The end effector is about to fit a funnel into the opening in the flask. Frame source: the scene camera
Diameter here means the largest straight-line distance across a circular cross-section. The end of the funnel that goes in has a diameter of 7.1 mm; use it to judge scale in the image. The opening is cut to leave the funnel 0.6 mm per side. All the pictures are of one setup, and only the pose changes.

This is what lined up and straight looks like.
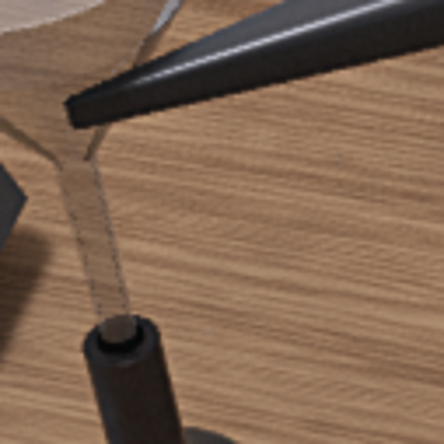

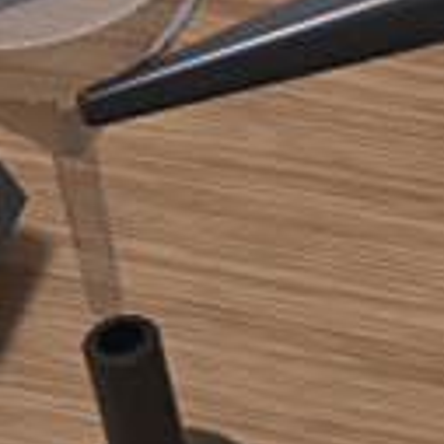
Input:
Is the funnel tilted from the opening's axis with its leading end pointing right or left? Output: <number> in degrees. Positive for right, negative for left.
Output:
-2
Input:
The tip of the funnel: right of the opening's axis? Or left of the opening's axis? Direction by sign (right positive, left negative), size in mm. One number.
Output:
-1
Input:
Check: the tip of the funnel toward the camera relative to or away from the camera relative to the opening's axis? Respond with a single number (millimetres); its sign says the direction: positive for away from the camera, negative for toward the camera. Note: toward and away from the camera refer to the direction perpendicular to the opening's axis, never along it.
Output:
-1
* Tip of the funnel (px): (107, 306)

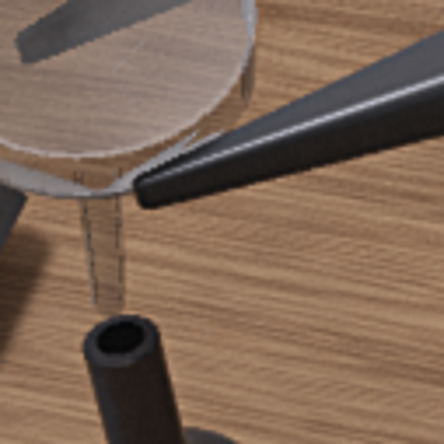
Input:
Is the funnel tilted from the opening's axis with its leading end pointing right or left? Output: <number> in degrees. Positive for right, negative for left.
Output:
-5
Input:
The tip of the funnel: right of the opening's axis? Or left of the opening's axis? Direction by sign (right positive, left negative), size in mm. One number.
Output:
0
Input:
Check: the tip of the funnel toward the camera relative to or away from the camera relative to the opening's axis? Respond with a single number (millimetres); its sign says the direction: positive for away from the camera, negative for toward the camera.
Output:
2
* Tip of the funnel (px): (109, 301)

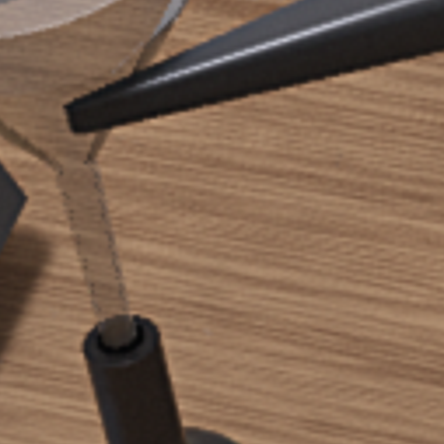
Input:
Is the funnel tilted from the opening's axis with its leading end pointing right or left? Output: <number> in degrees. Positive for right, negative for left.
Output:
0
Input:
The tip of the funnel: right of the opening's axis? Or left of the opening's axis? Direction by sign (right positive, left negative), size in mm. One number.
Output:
0
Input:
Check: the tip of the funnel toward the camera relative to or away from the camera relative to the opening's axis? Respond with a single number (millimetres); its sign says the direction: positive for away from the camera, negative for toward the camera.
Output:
0
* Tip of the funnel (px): (118, 335)

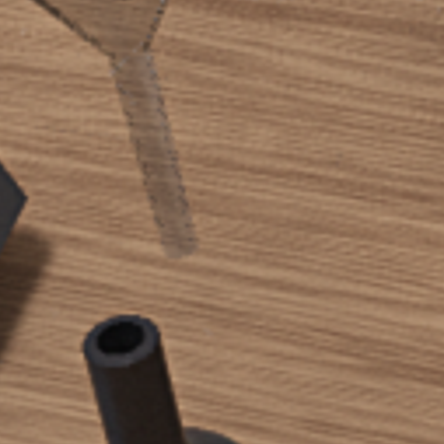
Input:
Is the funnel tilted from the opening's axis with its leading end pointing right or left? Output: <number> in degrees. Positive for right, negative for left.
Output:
1
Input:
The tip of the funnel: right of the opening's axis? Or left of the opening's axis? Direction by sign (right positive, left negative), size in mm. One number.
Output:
13
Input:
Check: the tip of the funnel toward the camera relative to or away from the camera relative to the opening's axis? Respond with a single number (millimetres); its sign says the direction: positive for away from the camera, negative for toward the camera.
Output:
3
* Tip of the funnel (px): (181, 250)

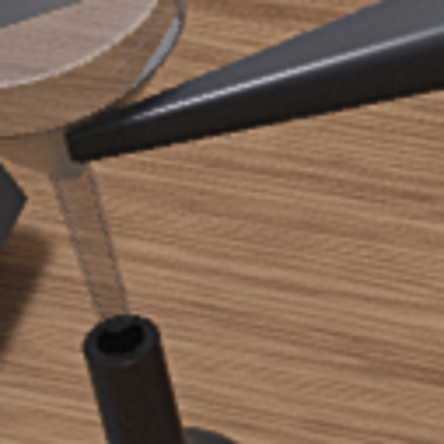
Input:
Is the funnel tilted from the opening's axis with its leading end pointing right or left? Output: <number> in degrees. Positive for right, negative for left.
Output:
2
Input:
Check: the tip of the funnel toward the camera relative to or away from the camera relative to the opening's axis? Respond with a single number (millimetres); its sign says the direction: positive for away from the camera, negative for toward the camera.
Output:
4
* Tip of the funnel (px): (115, 318)

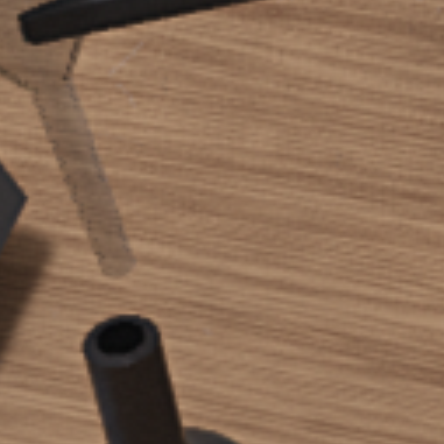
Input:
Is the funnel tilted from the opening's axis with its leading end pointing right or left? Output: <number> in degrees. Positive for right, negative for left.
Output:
6
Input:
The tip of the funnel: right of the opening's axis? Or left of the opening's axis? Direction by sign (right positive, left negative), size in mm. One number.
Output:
3
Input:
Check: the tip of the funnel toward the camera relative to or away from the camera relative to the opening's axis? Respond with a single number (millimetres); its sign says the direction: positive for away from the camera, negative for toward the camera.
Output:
2
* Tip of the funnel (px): (119, 267)

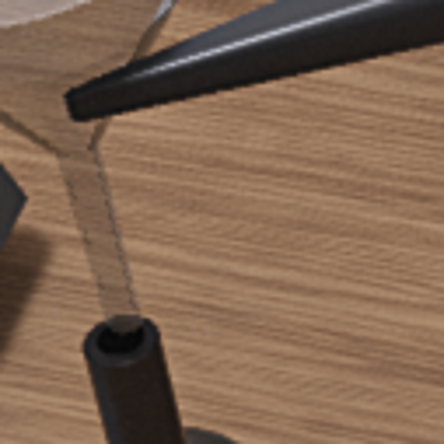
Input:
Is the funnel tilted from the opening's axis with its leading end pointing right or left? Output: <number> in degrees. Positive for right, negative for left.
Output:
1
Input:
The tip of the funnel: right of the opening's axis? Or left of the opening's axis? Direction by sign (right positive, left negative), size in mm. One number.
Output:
1
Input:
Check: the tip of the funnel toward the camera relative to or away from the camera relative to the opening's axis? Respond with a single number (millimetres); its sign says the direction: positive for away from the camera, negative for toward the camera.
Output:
1
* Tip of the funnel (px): (124, 321)
